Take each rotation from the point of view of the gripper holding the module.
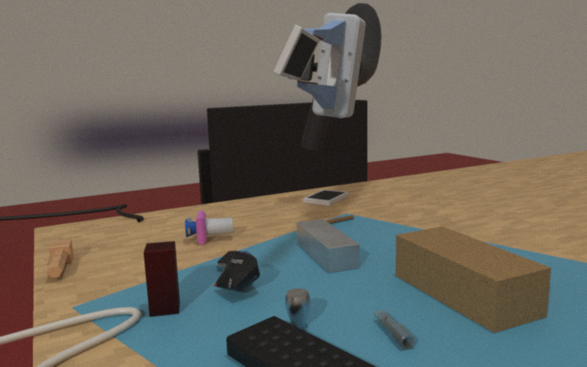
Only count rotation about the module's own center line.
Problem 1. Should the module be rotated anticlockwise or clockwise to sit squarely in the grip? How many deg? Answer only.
19° clockwise
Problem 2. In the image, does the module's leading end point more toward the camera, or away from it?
toward
